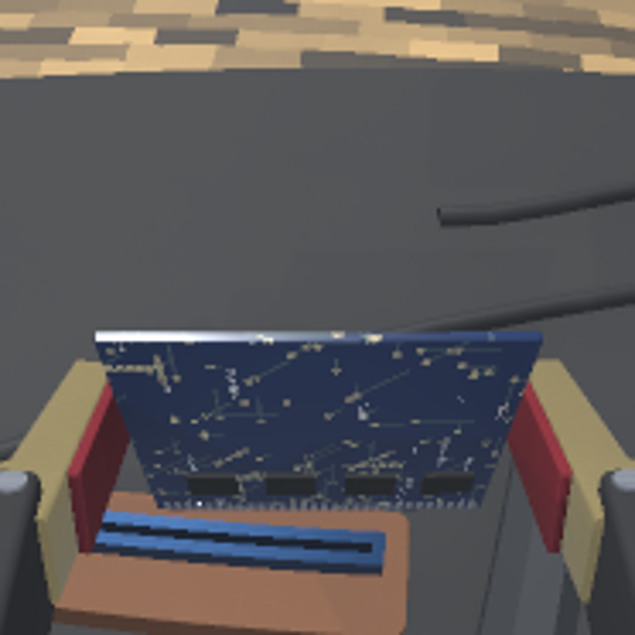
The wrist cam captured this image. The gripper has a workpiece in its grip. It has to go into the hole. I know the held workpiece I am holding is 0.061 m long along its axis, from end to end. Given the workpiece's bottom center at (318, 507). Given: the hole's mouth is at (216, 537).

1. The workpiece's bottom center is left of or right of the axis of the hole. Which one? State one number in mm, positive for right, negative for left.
+20.7

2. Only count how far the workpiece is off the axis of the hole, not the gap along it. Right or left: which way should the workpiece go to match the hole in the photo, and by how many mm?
Left, 20.7 mm
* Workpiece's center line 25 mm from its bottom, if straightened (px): (319, 451)

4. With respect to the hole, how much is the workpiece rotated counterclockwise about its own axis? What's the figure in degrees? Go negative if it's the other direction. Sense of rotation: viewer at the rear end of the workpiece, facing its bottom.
+4.0

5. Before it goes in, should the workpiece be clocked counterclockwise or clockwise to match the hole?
clockwise
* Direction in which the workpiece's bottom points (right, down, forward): [0.01, 0.58, 0.81]
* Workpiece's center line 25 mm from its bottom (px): (318, 451)
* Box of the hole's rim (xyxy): [69, 518, 369, 552]
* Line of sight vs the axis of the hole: 20.9°

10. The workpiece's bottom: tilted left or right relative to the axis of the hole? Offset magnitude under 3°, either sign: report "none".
none
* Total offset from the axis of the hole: 20.7 mm
